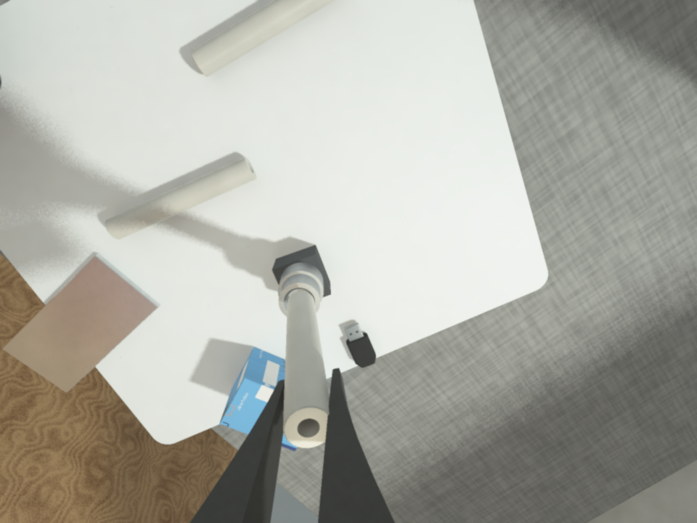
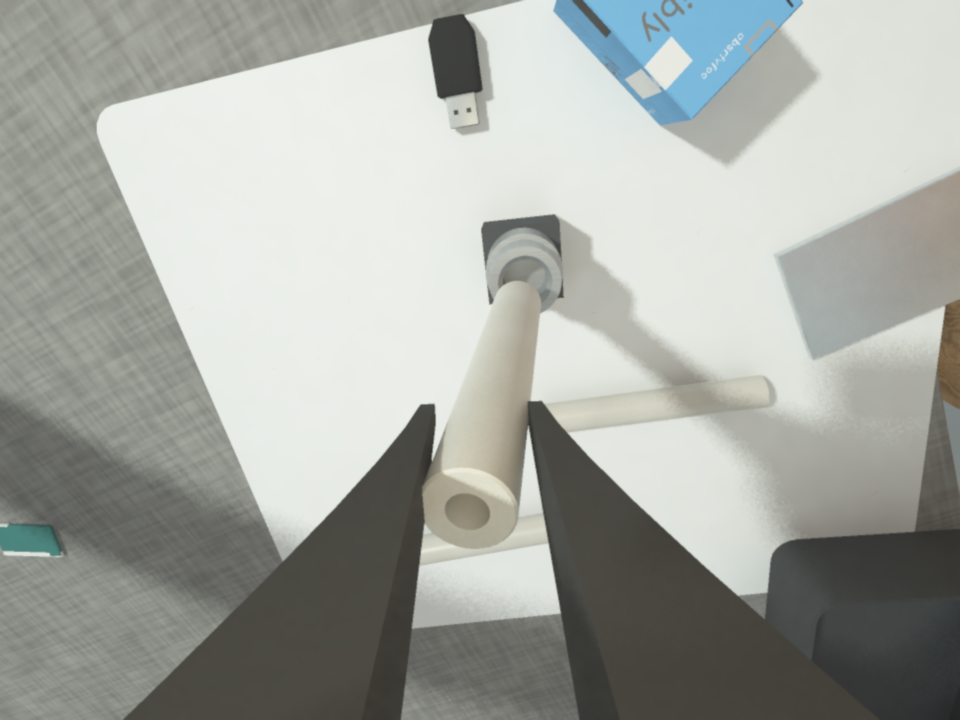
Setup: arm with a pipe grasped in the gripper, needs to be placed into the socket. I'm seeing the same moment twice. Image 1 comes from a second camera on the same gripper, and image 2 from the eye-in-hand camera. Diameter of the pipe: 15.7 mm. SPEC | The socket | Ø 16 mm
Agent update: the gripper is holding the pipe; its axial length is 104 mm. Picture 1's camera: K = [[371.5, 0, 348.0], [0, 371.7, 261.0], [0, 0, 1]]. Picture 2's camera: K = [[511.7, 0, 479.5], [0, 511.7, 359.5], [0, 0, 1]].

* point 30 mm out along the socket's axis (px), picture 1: (296, 325)
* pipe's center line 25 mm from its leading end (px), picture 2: (511, 329)
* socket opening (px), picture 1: (299, 302)
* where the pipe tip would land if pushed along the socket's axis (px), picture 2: (517, 294)
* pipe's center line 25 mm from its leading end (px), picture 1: (302, 321)
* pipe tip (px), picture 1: (300, 303)
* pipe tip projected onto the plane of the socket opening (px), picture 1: (301, 294)
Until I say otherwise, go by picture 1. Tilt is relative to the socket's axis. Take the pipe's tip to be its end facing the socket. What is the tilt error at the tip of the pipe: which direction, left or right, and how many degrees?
Left, 4°
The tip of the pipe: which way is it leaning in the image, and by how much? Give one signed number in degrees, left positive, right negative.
4°
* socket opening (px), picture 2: (525, 282)
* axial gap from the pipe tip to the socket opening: 12 mm
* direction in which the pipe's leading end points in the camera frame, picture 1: [-0.14, -0.27, 0.95]
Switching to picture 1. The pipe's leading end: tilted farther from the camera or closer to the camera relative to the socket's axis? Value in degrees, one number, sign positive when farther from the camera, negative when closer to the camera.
4
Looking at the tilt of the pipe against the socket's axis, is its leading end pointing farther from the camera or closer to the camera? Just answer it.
farther
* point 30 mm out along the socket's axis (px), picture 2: (527, 306)
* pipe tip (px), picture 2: (517, 303)
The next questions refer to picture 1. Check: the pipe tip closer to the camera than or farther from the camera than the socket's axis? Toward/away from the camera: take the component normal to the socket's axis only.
closer
